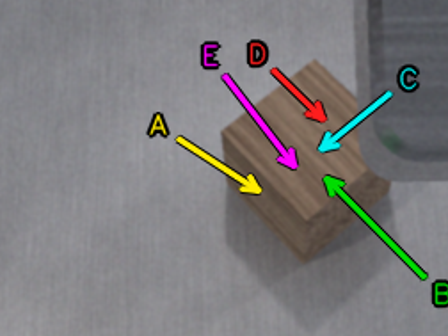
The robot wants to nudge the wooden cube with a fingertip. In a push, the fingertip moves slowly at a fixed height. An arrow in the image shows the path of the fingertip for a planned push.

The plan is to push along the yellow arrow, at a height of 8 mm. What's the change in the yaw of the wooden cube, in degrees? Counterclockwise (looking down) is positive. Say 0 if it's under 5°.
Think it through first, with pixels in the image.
The push goes from [179, 139] to [258, 190].
In the image, it goes mostly right.
The center of mass is at [309, 163]. Projected to the push's height, it's at [308, 179].
The push's line passes below the center of mass.
Pushing right, below the center of mass, turns it counterclockwise.
Answer: 29
